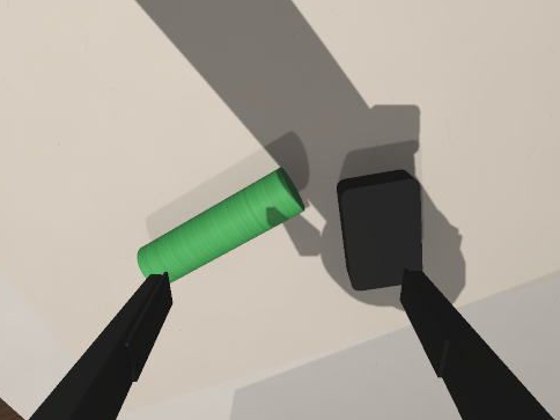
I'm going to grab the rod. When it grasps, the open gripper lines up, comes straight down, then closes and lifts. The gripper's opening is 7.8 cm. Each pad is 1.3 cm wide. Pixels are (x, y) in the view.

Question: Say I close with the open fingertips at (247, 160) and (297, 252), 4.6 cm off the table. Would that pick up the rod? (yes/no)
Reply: no
